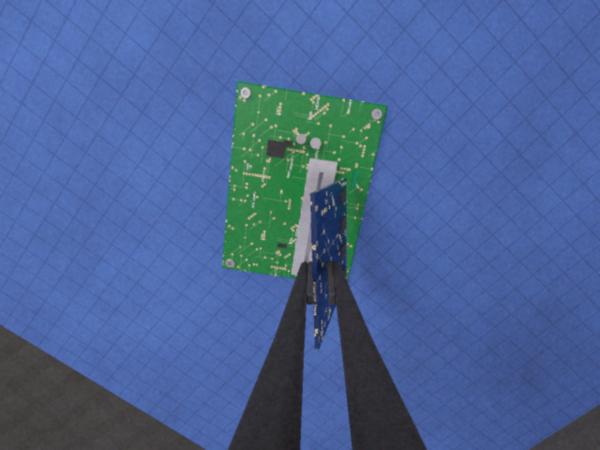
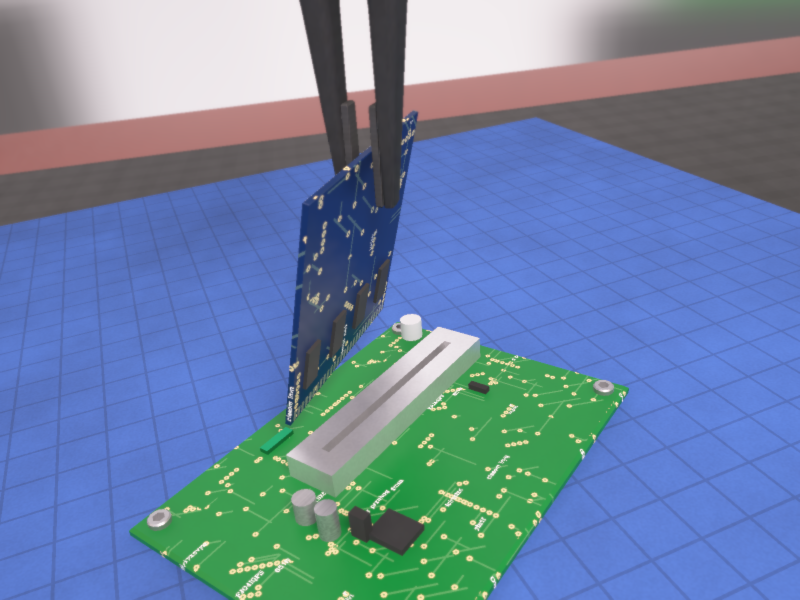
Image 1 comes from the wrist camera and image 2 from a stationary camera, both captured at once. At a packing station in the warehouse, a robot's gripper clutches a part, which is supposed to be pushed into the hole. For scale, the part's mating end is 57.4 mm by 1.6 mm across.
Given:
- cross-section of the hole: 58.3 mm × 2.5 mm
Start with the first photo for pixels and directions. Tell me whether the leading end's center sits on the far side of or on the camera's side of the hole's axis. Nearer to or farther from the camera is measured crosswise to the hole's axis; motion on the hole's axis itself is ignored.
far side
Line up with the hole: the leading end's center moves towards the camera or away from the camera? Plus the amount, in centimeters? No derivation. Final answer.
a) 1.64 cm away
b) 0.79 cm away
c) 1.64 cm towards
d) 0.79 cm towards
d
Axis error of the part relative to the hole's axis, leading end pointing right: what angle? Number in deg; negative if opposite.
15.4
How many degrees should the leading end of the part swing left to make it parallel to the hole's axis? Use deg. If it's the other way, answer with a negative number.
15.4
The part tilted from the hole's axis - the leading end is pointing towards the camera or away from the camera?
away
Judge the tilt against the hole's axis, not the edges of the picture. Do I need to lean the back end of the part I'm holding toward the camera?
No.
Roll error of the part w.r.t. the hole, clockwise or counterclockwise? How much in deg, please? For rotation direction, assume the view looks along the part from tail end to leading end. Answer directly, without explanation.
counterclockwise, 11.7°
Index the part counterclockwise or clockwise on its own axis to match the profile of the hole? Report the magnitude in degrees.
clockwise, 11.7°
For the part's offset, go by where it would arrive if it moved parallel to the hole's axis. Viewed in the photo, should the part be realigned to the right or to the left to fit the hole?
Left
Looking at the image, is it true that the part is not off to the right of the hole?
No
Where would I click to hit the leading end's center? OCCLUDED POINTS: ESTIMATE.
(345, 228)
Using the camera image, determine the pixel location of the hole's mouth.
(312, 221)
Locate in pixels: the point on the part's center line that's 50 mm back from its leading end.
(326, 258)
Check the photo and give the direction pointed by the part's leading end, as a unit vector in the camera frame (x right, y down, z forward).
[0.32, -0.21, 0.93]
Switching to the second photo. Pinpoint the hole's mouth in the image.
(392, 390)
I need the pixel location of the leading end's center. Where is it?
(339, 360)
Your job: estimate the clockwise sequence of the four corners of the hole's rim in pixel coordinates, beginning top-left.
(321, 448), (444, 340), (451, 342), (328, 452)
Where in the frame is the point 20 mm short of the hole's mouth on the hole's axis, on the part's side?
(385, 329)
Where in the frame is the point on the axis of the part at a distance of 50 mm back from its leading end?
(358, 217)
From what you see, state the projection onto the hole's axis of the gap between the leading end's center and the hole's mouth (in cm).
0.44 cm
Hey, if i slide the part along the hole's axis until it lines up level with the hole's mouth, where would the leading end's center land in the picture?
(340, 373)
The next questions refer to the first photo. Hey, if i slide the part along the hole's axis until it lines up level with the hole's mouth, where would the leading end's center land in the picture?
(344, 226)
